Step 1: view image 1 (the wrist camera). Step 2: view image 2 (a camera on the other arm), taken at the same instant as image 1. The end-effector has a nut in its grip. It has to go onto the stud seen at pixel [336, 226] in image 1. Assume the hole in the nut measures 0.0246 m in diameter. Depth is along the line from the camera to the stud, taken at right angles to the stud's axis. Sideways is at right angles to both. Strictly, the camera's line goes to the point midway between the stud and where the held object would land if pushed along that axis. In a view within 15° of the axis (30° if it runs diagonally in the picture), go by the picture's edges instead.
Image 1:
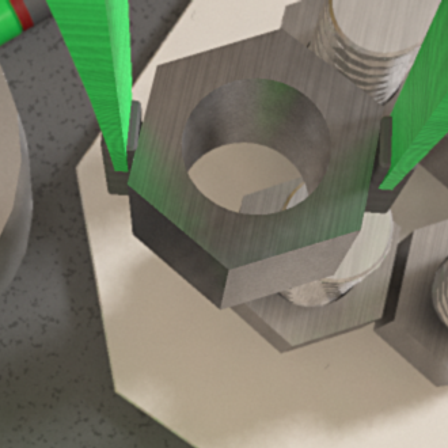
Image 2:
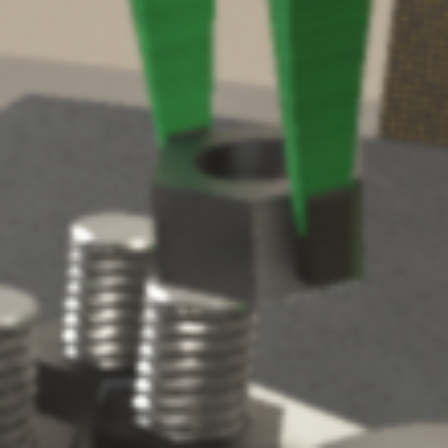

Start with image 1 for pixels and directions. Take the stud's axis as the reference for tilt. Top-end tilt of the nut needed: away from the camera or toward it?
The top end needs tilting 9° toward the camera.
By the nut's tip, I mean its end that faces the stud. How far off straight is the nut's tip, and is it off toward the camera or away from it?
9°, toward the camera
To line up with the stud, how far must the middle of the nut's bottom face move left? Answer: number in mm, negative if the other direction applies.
-18.4
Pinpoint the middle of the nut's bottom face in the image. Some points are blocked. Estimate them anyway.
(243, 201)
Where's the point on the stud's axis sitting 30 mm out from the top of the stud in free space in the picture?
(374, 179)
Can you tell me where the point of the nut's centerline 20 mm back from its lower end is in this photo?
(255, 146)
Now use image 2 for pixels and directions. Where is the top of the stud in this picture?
(202, 286)
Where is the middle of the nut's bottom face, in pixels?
(263, 259)
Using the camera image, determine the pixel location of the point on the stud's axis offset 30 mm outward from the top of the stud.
(215, 142)
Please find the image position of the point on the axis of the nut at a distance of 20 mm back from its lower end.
(258, 161)
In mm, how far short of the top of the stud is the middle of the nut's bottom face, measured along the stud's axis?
11.8 mm
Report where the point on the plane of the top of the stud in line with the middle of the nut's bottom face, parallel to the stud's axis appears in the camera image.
(257, 317)
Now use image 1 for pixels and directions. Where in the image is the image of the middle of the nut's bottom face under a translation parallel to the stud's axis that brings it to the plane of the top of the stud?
(238, 218)
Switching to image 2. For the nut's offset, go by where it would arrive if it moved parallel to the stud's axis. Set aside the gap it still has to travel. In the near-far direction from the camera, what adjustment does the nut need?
Move it farther from the camera.
